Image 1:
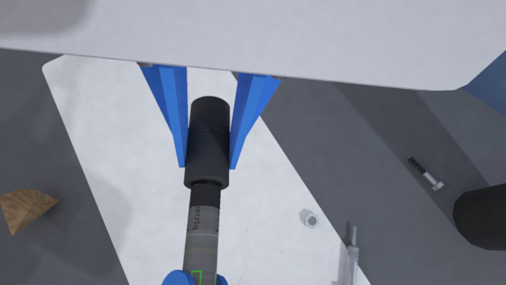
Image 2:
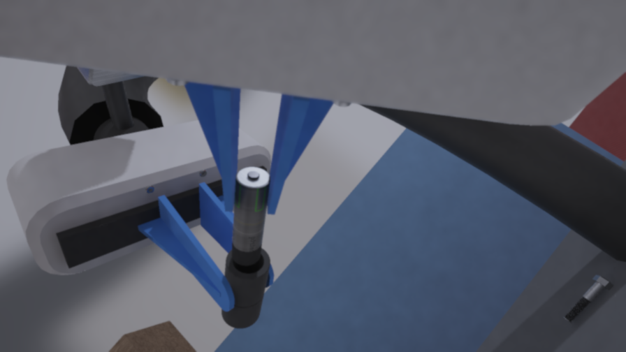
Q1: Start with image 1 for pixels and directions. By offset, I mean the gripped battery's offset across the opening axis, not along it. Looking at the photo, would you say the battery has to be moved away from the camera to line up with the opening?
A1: Yes
